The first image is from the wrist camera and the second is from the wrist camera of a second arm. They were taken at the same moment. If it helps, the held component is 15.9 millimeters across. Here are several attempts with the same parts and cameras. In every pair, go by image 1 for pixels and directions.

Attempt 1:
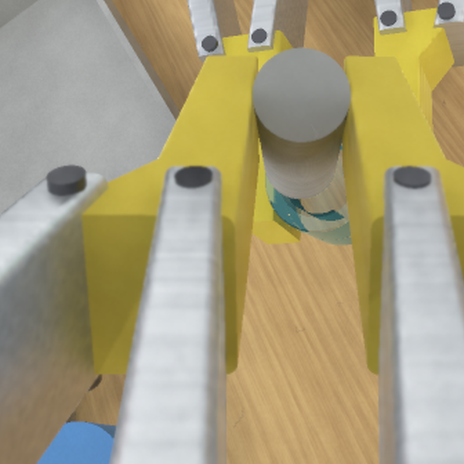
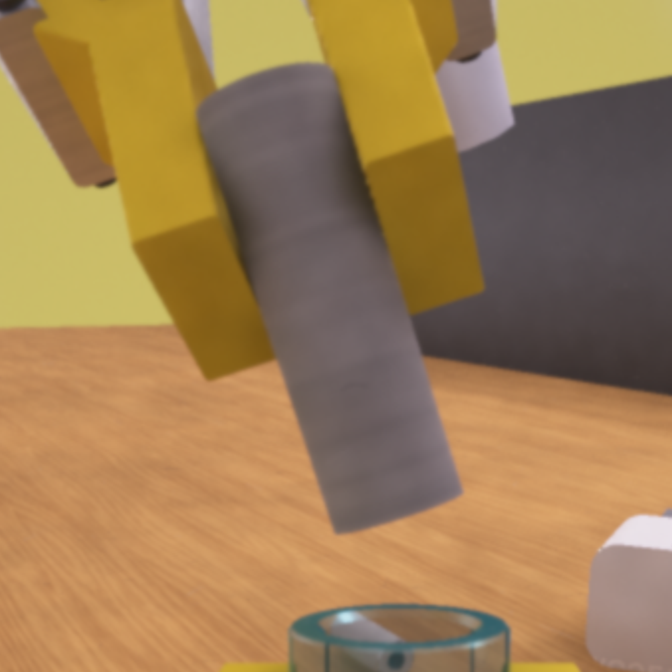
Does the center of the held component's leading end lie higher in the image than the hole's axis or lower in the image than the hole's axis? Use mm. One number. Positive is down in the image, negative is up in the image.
0
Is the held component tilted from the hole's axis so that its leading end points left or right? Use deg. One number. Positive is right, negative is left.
-17.5
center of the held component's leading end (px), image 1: (300, 162)
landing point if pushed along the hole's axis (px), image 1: (317, 174)

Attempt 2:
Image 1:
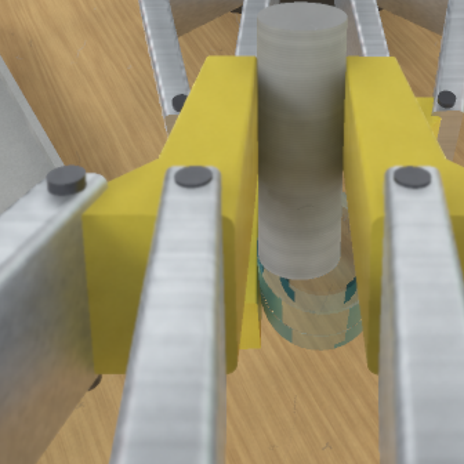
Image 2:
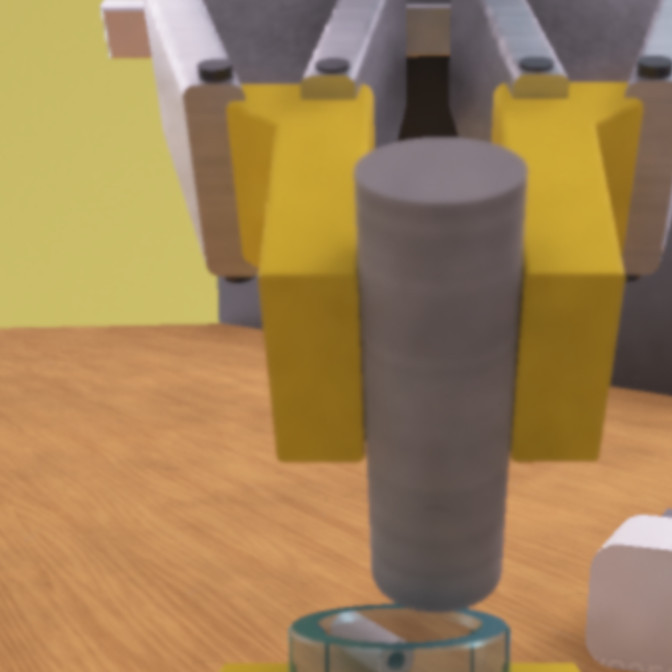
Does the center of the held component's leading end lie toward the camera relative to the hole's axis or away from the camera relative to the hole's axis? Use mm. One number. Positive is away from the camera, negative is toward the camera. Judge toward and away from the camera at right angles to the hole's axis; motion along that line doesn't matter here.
-4
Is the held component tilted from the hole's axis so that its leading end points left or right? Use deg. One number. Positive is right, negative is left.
1.3
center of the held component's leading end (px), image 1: (299, 253)
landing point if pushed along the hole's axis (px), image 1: (299, 265)

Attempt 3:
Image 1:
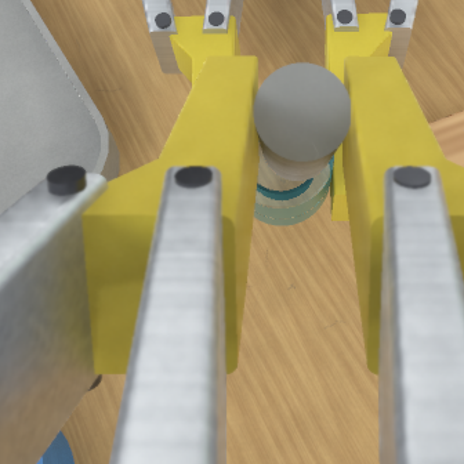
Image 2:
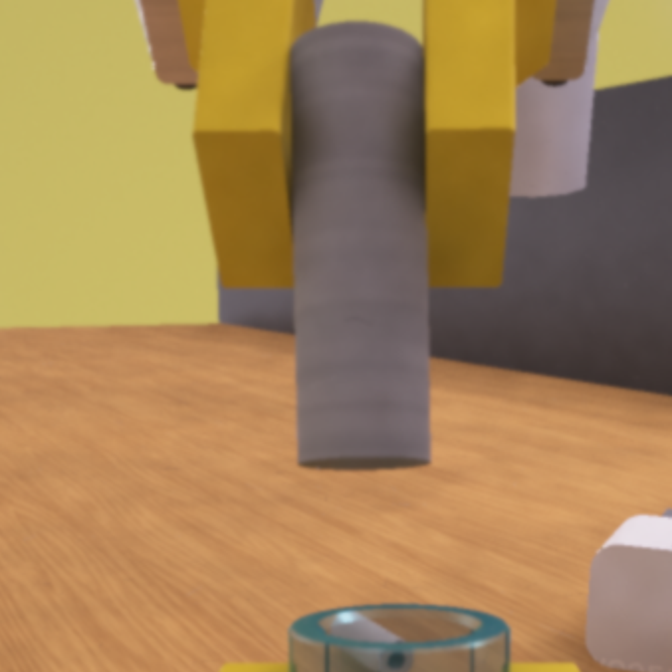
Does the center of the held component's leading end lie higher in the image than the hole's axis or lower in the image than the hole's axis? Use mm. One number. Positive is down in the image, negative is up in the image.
3
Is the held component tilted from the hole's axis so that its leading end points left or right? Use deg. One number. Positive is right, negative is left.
-0.9
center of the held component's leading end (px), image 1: (297, 144)
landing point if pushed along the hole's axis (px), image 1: (297, 165)

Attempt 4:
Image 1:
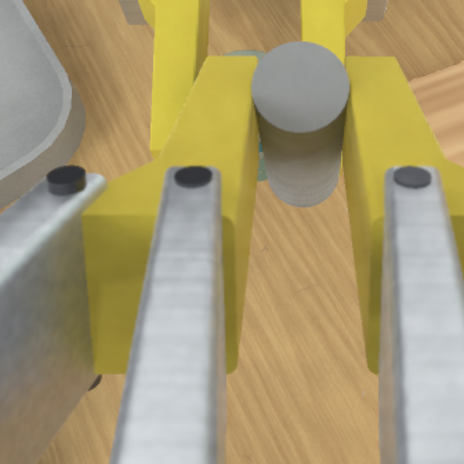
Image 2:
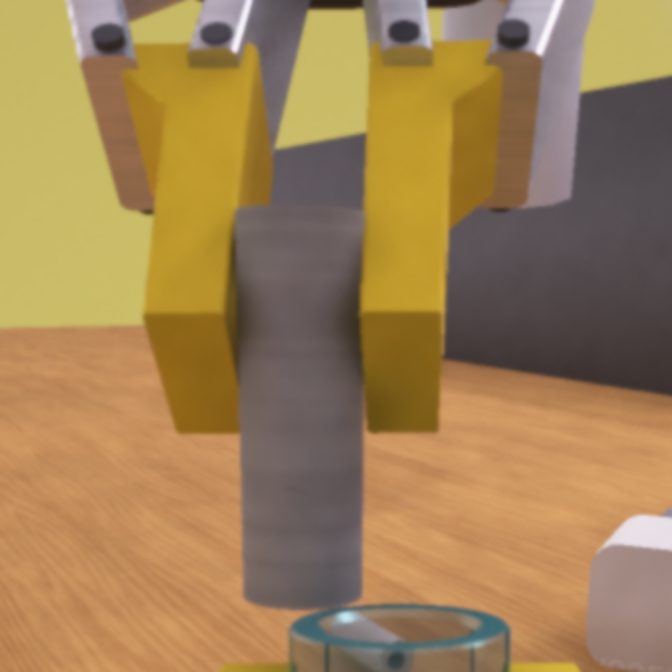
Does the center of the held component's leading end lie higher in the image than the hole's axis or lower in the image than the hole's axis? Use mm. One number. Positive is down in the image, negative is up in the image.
16
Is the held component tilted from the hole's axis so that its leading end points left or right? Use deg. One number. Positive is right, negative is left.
0.9
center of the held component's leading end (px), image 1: (303, 170)
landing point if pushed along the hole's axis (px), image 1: (303, 171)

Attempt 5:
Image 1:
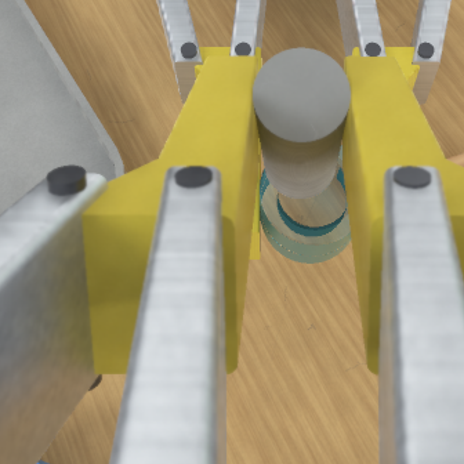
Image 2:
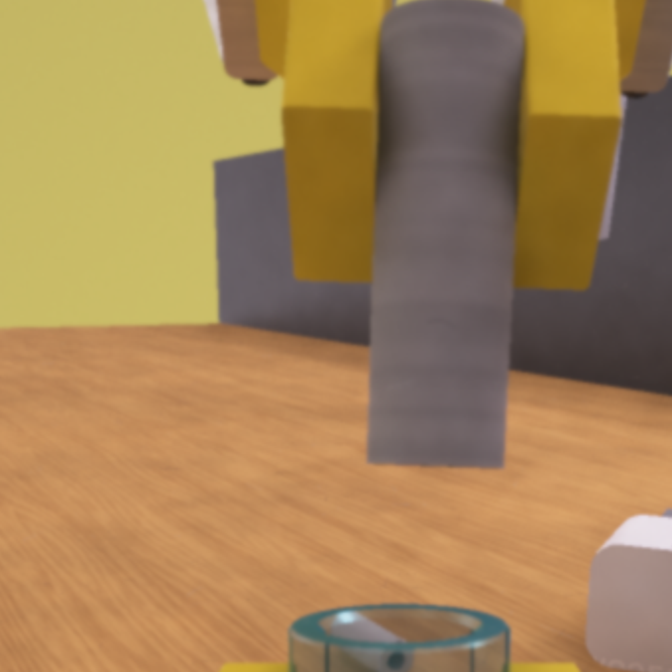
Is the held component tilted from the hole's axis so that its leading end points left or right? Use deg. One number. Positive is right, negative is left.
1.5
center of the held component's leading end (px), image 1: (300, 162)
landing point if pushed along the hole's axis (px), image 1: (296, 185)

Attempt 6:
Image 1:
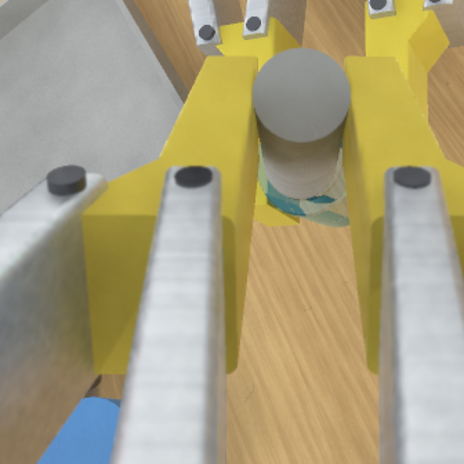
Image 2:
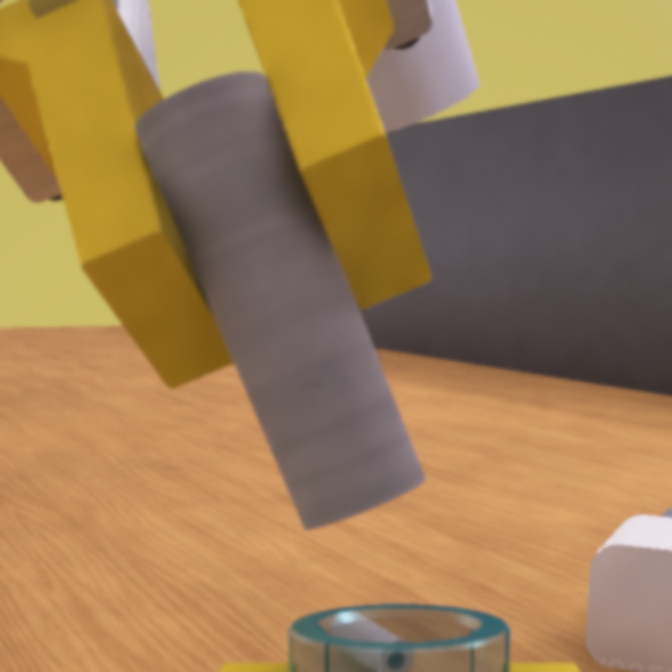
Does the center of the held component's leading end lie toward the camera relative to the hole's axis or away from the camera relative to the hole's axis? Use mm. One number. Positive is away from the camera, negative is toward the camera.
-5
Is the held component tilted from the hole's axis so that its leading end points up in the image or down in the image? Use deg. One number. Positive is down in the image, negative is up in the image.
11.8
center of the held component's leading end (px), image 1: (300, 162)
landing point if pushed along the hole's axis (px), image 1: (322, 173)
